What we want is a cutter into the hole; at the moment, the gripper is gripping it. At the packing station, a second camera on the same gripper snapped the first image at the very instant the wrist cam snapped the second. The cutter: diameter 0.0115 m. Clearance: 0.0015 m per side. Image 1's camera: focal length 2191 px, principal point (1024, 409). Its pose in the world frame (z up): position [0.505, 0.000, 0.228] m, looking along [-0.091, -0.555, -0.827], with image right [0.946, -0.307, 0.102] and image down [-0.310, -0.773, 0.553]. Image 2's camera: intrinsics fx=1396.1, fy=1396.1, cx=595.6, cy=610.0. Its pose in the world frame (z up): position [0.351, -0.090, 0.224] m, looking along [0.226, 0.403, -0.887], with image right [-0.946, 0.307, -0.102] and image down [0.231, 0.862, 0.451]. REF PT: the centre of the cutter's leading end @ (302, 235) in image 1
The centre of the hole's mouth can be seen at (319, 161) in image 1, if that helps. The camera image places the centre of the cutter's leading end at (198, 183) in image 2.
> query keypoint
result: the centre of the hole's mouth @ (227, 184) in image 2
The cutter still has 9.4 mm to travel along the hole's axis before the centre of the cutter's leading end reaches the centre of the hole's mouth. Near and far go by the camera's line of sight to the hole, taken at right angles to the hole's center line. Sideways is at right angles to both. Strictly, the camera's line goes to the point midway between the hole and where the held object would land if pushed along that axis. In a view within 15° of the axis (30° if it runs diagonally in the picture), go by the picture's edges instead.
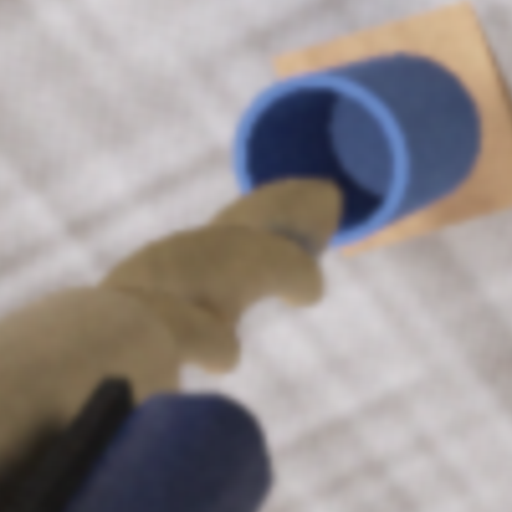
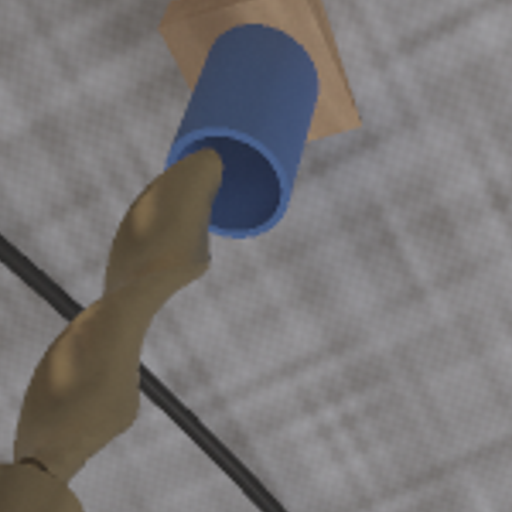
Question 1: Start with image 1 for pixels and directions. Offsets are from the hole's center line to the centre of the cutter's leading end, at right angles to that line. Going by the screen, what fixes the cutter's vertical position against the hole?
Bring it higher
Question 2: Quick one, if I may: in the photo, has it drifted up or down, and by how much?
Down, 5.7 mm
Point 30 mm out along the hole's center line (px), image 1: (207, 203)
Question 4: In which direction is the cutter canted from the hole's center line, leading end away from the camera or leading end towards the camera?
Away
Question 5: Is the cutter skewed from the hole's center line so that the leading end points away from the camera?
Yes
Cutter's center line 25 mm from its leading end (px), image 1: (233, 280)
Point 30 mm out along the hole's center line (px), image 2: (183, 314)
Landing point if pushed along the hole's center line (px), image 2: (212, 146)
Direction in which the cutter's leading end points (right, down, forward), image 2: [0.09, -0.74, 0.67]
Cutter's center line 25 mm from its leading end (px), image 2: (138, 296)
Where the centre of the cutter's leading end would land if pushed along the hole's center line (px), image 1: (333, 221)
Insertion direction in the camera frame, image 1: [0.00, -0.23, 0.97]
